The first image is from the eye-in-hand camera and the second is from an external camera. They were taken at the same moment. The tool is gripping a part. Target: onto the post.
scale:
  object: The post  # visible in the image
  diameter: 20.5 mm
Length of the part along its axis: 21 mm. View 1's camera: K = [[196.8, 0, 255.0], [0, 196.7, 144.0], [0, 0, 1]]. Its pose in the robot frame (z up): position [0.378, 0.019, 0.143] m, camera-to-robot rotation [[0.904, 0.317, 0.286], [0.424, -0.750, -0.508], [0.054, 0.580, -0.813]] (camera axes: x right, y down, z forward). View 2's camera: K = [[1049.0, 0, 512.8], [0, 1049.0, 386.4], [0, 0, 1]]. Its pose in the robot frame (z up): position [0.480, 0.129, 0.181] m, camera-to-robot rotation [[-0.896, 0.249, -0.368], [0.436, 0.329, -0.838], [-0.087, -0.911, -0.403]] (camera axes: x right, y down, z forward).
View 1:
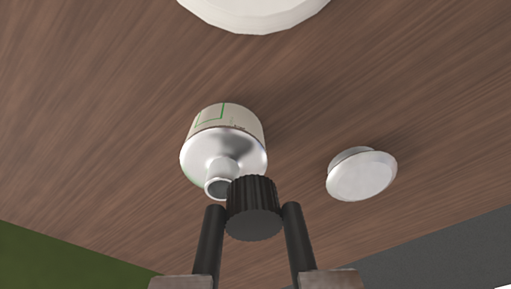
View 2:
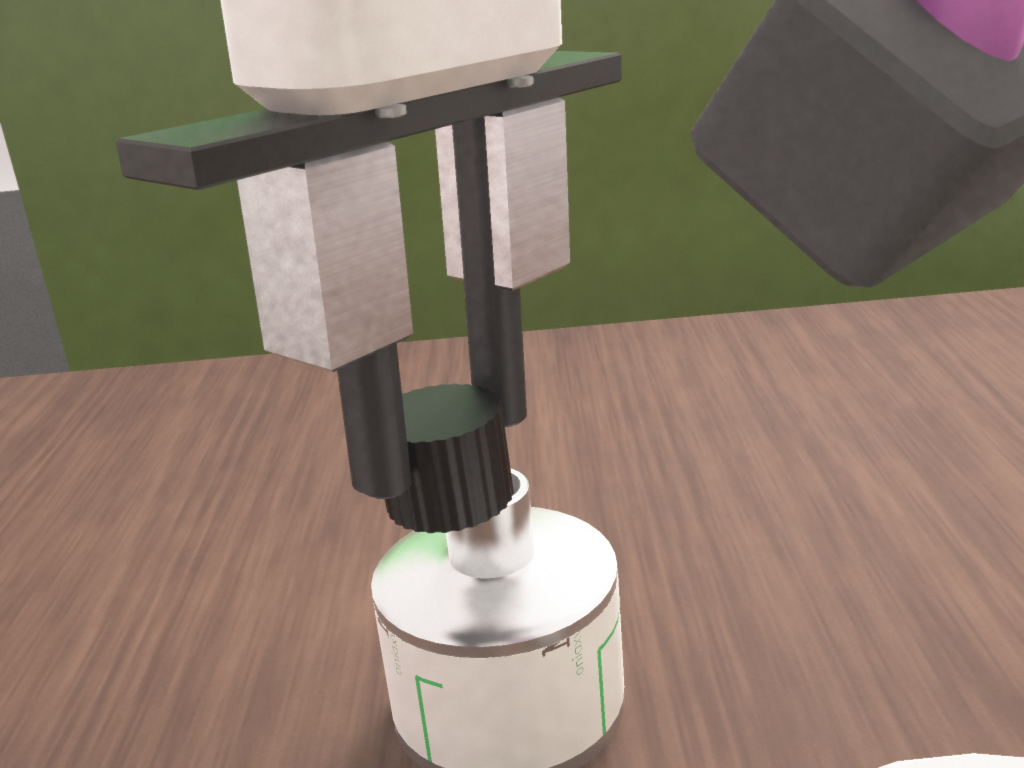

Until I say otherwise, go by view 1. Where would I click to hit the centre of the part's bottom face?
(251, 191)
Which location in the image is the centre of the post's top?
(221, 190)
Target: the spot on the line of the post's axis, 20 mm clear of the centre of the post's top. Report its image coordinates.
(218, 220)
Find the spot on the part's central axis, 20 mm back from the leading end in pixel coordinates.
(254, 225)
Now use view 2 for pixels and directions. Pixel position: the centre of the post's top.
(484, 486)
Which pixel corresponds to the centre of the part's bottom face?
(450, 498)
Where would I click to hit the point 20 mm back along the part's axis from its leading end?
(436, 414)
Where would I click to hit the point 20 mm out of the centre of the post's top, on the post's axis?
(475, 408)
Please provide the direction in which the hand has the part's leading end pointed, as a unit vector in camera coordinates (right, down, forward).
[0.12, 0.91, 0.40]
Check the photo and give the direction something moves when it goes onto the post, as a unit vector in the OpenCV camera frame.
[0.09, 0.91, 0.40]
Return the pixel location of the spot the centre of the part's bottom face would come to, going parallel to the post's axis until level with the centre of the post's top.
(454, 528)
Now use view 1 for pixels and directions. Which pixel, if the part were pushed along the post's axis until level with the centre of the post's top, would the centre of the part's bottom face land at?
(251, 181)
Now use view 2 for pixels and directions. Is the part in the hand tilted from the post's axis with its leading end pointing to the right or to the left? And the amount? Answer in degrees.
Right, 2°
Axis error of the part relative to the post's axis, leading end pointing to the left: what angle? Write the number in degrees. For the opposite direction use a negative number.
-2
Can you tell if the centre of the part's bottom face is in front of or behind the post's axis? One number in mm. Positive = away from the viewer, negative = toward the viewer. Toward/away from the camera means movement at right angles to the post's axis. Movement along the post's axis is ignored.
-16.9
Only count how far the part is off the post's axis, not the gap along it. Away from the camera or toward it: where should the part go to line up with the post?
Away from it
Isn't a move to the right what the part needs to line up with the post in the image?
Yes
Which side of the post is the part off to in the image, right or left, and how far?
Left, 7.8 mm
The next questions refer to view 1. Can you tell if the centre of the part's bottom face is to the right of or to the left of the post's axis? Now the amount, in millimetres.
Right, 17.0 mm
